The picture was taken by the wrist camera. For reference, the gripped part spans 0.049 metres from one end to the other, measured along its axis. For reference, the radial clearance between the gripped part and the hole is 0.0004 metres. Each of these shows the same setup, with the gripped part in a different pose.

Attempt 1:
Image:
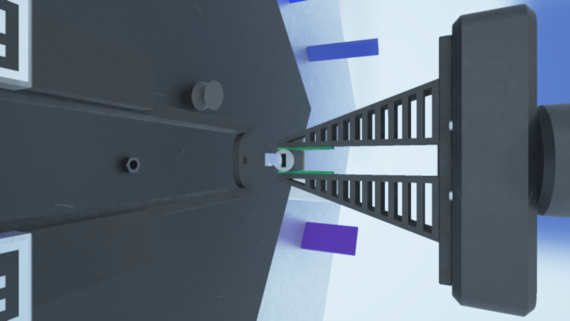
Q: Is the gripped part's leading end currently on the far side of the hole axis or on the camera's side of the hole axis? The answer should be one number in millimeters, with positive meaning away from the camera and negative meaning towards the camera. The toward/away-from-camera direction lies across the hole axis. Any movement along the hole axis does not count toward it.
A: 0
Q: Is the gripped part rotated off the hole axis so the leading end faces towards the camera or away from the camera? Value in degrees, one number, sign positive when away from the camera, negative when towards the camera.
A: +0.1
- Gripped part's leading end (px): [279, 160]
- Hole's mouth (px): [283, 160]
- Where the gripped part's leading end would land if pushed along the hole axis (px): [284, 160]

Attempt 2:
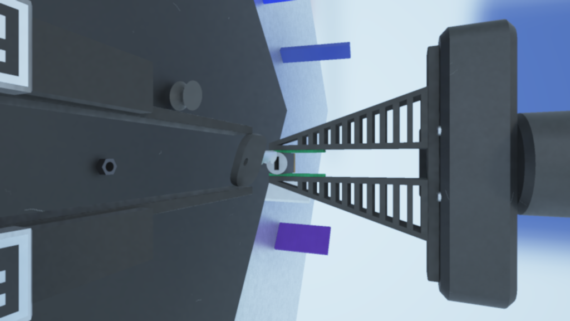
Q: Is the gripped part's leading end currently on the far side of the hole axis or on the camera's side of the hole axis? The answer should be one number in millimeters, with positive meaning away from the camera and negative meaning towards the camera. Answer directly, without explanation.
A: -1
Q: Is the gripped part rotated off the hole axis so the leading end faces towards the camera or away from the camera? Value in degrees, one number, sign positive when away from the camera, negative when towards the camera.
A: 0.0
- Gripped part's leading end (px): [274, 157]
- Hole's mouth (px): [276, 163]
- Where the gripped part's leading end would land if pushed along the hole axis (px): [278, 157]

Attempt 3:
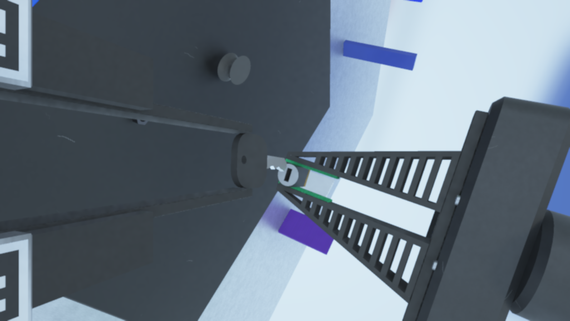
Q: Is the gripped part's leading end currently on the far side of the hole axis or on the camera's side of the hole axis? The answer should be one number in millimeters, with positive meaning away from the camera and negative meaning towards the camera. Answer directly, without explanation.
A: -1
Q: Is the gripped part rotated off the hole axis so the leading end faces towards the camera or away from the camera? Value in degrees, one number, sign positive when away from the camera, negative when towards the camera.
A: -5.0
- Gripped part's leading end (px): [284, 165]
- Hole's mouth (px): [288, 174]
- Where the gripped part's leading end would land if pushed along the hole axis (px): [290, 165]

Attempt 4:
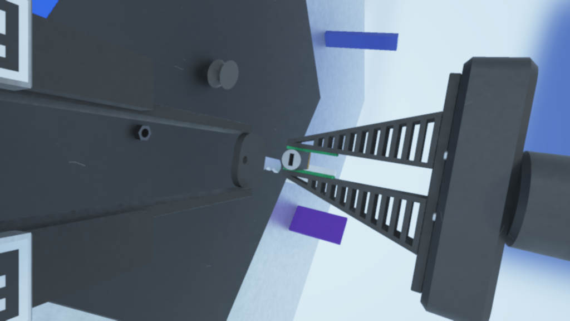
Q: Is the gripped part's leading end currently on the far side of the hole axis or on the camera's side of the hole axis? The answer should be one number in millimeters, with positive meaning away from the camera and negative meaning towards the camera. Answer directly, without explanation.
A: -2
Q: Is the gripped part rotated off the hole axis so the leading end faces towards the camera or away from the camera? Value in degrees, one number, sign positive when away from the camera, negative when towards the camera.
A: +0.8
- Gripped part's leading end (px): [279, 166]
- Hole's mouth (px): [291, 159]
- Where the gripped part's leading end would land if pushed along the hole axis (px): [294, 166]

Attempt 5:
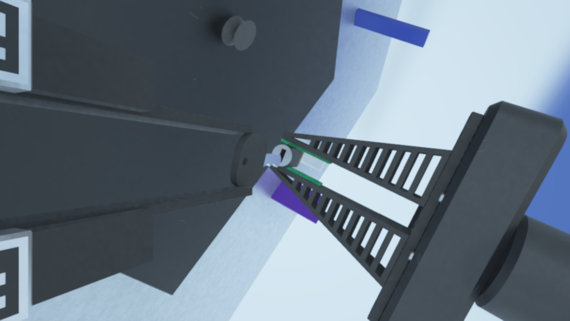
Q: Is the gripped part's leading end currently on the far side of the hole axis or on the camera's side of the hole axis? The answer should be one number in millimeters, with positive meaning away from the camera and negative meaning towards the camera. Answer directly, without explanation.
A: -2
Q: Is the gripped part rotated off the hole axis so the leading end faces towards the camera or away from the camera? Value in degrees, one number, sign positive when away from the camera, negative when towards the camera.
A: 0.0
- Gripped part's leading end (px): [278, 160]
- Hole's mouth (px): [281, 155]
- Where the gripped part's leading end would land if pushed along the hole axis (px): [285, 160]

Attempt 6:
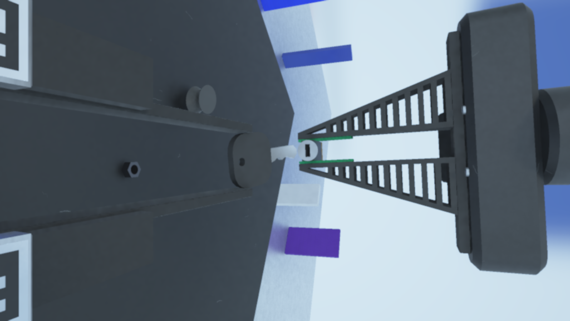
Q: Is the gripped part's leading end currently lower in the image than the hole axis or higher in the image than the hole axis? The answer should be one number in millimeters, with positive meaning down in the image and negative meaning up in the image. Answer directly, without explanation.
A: +1
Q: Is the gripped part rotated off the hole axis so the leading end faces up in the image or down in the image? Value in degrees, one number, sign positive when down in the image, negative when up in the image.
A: -7.9
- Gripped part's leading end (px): [295, 151]
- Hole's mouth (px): [307, 150]
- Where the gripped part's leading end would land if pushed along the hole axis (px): [307, 152]

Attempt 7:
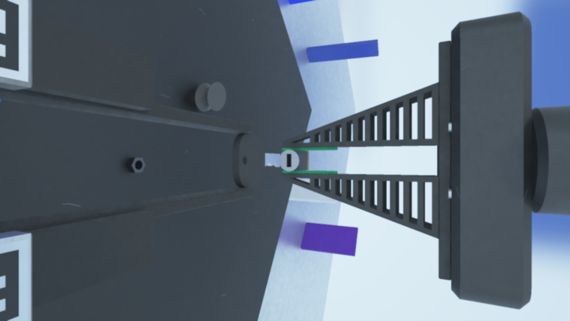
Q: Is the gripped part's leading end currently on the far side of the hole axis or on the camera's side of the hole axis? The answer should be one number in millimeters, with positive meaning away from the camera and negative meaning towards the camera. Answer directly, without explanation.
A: 0
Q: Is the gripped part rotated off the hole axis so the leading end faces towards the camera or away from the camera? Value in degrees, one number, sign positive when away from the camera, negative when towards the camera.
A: 0.0
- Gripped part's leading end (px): [279, 160]
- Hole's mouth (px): [289, 160]
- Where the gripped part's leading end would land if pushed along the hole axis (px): [289, 160]
